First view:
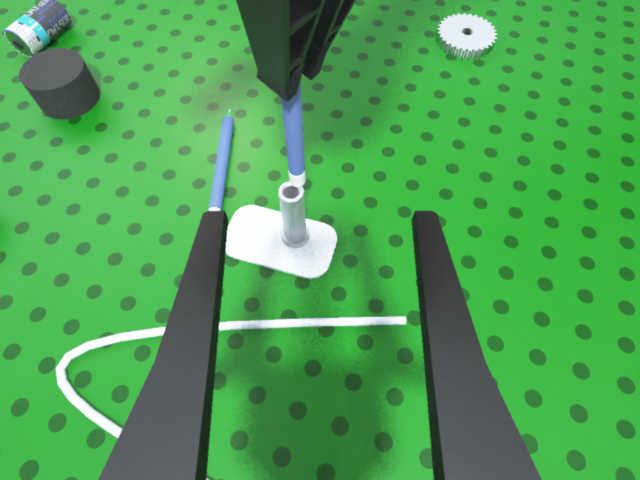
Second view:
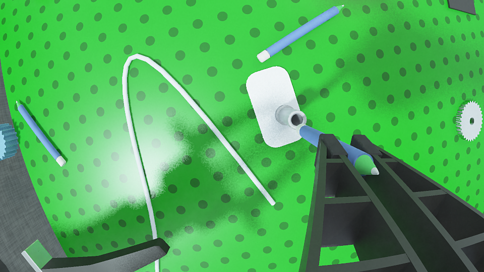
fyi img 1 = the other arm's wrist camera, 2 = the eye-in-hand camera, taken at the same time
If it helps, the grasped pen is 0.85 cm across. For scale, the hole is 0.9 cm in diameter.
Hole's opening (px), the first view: [290, 191]
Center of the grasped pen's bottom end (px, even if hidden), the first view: [297, 181]
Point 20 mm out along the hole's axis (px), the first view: [288, 168]
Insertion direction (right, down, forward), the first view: [0.00, 0.49, 0.87]
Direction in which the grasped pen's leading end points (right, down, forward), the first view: [0.00, 0.49, 0.87]
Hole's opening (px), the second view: [297, 120]
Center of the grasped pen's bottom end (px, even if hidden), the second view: [301, 129]
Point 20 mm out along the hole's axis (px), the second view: [304, 123]
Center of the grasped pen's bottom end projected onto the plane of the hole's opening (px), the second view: [297, 127]
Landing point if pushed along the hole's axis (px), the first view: [298, 195]
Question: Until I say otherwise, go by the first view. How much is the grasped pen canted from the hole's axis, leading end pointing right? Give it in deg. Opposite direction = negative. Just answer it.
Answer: 0
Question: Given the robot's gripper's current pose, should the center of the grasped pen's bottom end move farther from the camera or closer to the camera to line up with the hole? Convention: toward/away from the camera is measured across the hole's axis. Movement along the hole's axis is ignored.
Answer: Farther
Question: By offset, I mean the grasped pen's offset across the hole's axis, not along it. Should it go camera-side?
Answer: No.
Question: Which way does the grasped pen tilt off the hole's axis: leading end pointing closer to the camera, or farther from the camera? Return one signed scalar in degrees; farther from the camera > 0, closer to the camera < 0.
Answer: 0
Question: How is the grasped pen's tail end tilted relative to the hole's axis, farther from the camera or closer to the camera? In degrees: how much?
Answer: 0°
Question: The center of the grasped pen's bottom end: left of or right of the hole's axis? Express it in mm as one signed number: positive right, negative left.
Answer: +4
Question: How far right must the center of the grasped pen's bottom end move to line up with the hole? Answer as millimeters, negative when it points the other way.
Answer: -4
